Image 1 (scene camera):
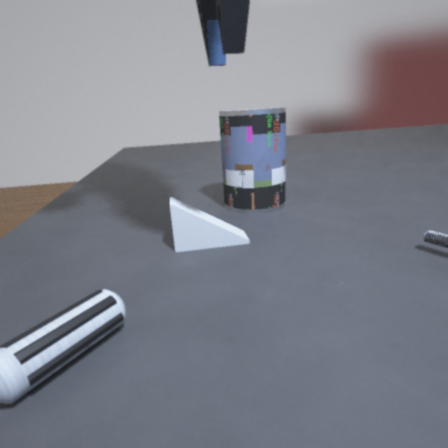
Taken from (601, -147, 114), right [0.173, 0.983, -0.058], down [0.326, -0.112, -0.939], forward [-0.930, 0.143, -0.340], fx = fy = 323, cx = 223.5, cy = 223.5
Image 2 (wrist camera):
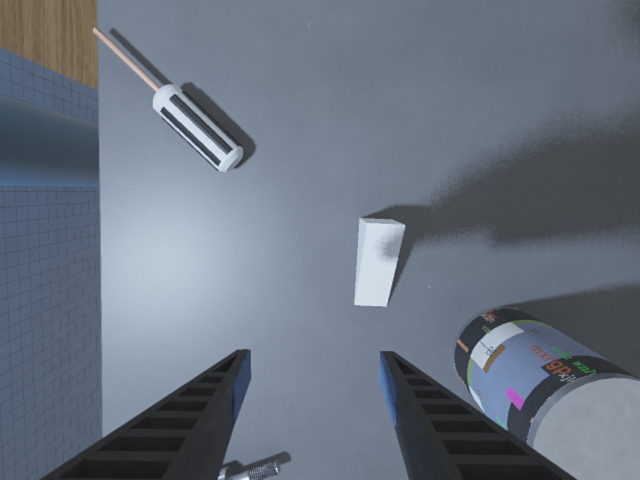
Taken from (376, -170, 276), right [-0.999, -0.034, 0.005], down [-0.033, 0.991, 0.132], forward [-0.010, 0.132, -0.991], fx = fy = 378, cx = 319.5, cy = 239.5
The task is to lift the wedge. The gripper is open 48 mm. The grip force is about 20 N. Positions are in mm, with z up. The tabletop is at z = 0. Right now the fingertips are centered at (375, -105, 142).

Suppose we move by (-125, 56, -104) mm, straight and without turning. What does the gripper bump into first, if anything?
The can

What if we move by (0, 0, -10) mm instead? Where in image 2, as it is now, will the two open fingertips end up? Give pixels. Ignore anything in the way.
(255, 352) and (375, 353)

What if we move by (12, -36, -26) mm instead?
(234, 255) and (346, 257)

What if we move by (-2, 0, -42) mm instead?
(269, 324) and (368, 325)

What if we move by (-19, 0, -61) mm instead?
(306, 312) and (395, 313)

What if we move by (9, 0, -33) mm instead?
(244, 330) and (348, 332)

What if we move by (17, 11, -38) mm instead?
(230, 349) and (330, 351)

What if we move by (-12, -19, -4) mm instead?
(284, 313) and (411, 314)
